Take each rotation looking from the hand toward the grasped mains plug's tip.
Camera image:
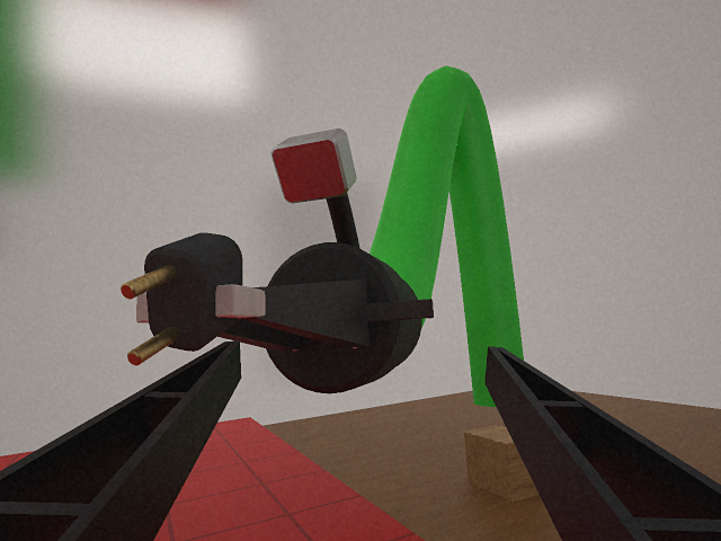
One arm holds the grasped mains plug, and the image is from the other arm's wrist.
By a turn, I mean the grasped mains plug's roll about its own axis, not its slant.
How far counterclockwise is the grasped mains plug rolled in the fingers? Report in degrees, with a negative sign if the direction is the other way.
14
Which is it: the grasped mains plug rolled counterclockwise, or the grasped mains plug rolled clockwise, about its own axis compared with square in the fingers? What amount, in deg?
14 degrees counterclockwise
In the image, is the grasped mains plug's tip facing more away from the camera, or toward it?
Toward
